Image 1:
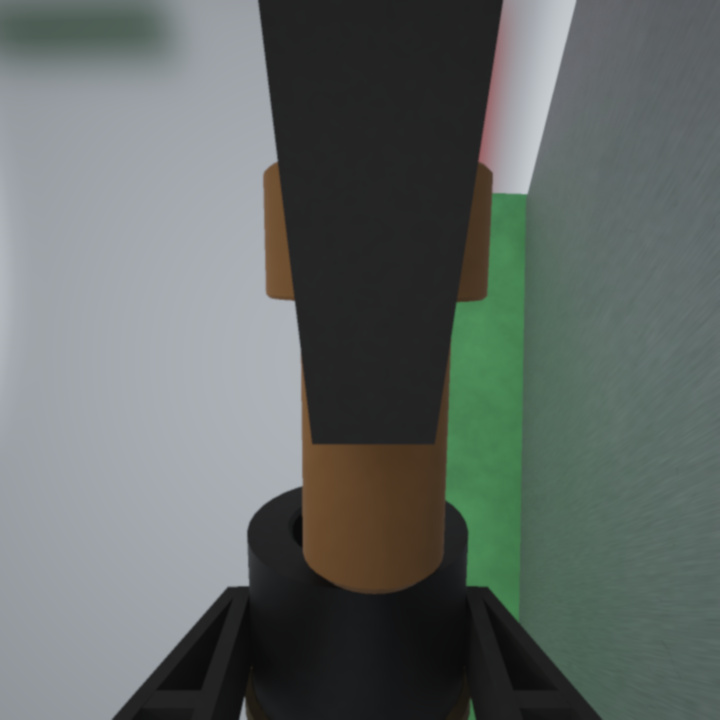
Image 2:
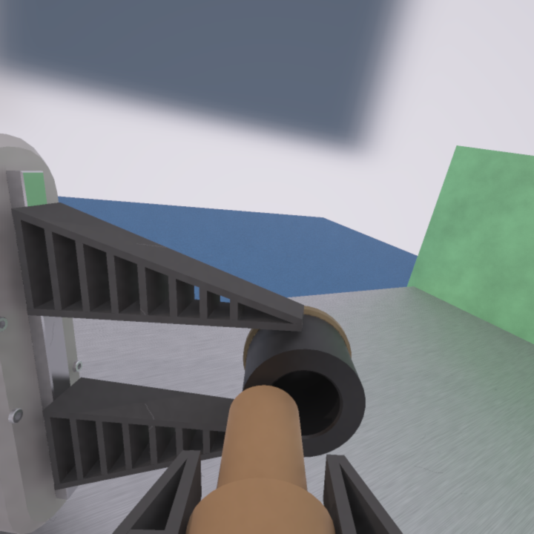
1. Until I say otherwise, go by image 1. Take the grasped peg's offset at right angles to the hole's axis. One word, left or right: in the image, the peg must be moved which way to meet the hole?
left

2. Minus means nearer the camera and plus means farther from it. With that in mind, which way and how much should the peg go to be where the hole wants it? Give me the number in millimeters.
+11.5 mm
